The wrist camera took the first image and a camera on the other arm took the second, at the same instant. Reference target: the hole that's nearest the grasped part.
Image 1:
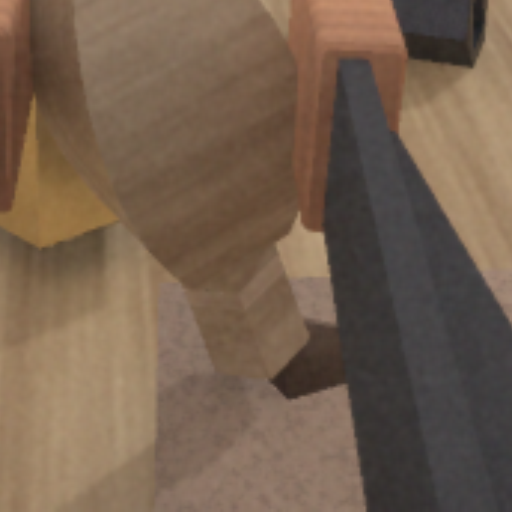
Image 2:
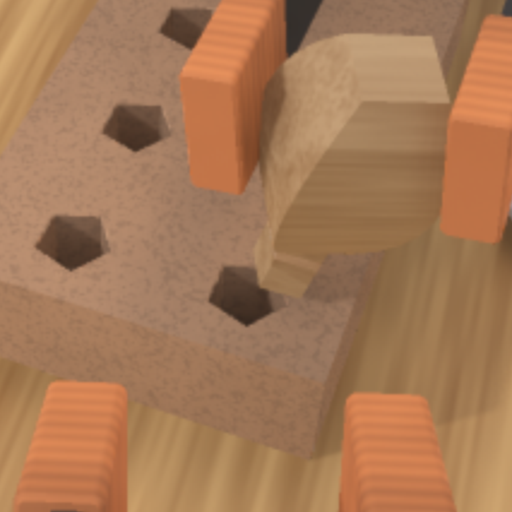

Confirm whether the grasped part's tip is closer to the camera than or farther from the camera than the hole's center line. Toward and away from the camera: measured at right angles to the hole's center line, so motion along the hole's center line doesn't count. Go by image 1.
closer
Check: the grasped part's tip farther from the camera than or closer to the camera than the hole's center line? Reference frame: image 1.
closer
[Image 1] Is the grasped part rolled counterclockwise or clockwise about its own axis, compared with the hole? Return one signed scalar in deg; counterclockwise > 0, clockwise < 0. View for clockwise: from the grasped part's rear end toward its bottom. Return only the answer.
28
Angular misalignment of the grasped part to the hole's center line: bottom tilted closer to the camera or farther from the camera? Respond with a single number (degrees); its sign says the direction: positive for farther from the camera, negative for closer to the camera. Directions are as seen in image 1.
-3
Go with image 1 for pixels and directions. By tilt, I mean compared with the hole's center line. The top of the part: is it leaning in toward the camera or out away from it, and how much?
Out away from the camera, 3 degrees
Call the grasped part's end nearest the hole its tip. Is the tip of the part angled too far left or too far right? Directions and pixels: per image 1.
Too far right
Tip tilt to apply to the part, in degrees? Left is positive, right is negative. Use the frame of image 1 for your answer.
+13°
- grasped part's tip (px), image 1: (260, 346)
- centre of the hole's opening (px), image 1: (302, 354)
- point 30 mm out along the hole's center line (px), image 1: (283, 125)
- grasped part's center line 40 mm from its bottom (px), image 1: (138, 27)
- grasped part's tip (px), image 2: (283, 269)
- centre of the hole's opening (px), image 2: (247, 292)
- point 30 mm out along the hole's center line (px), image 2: (260, 162)
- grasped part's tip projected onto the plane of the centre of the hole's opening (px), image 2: (281, 285)
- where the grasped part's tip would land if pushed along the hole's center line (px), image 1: (262, 376)
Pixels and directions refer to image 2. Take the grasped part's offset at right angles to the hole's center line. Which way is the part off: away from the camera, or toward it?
away
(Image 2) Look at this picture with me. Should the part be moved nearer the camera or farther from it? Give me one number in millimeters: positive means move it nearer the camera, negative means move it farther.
+2.0 mm
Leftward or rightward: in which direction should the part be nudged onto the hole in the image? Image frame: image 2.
Leftward
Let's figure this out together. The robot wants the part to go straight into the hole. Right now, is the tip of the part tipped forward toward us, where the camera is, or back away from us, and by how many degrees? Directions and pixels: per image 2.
Back away from us, 7 degrees.
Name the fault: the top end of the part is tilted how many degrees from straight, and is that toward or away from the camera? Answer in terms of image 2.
7 degrees toward the camera
